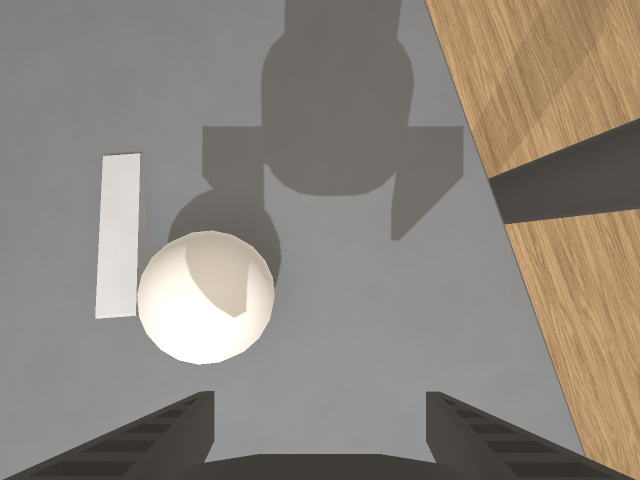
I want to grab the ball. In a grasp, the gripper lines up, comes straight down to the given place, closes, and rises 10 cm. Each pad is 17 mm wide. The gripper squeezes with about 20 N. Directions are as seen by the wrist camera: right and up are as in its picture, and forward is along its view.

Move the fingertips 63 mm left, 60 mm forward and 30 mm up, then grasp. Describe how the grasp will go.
It slips out of the fingers as they lift.

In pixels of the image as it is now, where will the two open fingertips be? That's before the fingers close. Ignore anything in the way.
(124, 299) and (266, 299)
